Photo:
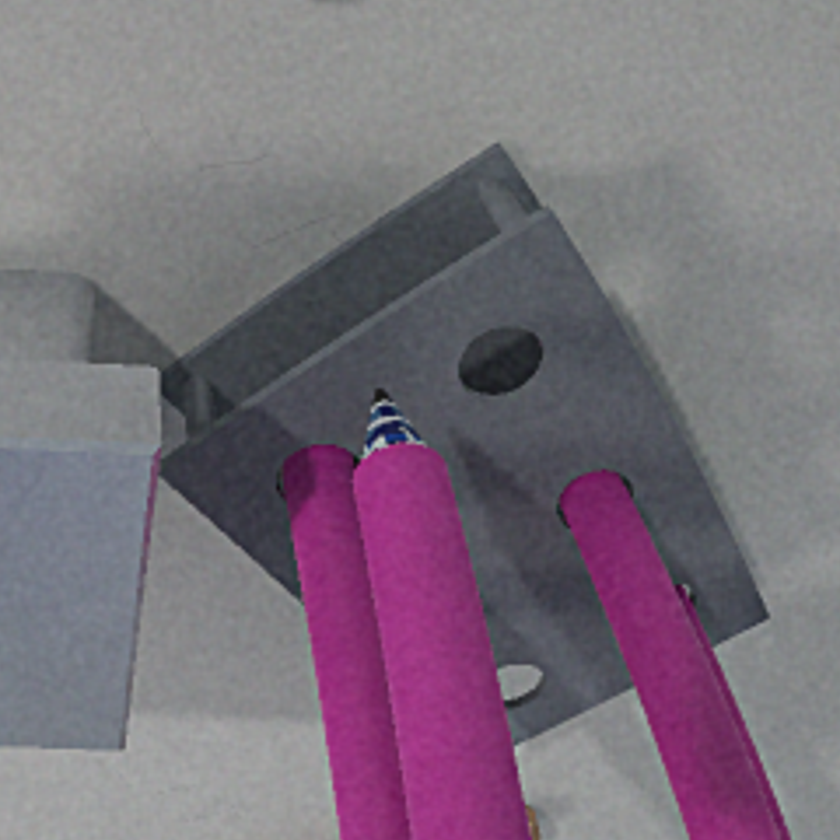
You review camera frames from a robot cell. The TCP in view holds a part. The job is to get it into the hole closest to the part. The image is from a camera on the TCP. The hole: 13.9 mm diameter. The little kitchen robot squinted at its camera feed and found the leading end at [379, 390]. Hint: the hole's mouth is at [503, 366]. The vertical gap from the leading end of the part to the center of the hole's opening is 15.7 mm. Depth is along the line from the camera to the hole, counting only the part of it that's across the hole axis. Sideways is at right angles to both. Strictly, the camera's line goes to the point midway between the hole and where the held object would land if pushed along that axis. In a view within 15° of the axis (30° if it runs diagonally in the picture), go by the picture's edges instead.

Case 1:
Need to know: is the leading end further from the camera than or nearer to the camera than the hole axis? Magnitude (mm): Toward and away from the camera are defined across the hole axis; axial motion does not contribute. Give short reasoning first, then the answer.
Leading end at [379, 390], hole at [503, 366]
Gap along the axis ≈ 15.7 mm
Pushed straight in, it lands at [359, 330]
Its miss has a component of 86.1 px nearer to the camera
Scale that way ≈ 5.71 px/mm
Offset = 86.1 / 5.71 = 15.1 mm
So: 15.1 mm nearer

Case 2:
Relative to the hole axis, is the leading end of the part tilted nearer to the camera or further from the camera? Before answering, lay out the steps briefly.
If it were straight, the part would be seen about 35° from end-on
It's seen about 43° from end-on
Its rear end leans 43 - 35 = 8° further from the camera, so its leading end points nearer to the camera
So: nearer

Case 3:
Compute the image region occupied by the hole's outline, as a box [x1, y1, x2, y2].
[458, 326, 547, 403]

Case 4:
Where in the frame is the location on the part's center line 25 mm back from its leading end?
[413, 536]

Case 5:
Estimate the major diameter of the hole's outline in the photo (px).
91

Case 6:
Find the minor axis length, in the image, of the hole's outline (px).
75
